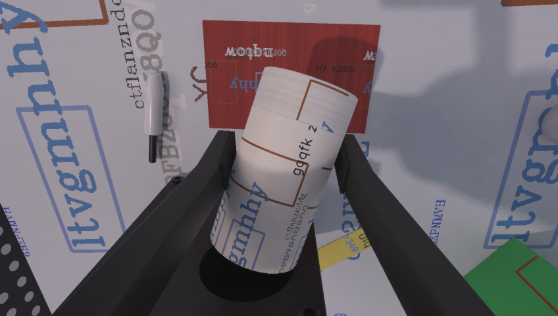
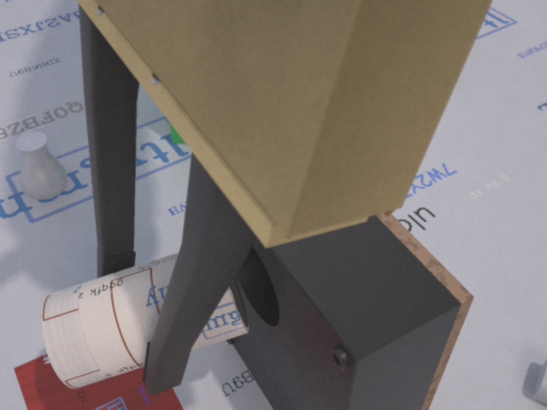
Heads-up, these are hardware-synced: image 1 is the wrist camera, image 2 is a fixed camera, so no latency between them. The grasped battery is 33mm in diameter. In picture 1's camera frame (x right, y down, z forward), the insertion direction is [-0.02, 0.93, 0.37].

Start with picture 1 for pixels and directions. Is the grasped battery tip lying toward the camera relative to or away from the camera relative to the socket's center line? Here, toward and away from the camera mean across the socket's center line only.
Away
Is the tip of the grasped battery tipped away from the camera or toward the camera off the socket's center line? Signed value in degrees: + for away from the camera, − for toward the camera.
-11
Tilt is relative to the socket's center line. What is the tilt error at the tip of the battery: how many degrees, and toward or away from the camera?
11° toward the camera
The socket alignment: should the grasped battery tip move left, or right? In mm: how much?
Left, 2.6 mm
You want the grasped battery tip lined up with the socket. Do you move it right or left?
Left
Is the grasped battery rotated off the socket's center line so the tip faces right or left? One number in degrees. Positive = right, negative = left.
-19
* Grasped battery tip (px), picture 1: (254, 246)
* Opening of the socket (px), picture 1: (247, 262)
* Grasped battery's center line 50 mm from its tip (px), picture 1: (300, 115)
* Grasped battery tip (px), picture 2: (234, 285)
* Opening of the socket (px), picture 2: (253, 279)
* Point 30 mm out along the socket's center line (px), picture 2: (171, 317)
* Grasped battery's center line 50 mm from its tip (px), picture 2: (94, 330)
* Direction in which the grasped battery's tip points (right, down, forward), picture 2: [0.95, -0.31, 0.00]
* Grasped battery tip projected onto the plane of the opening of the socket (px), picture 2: (249, 278)
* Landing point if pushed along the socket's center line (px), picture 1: (254, 259)
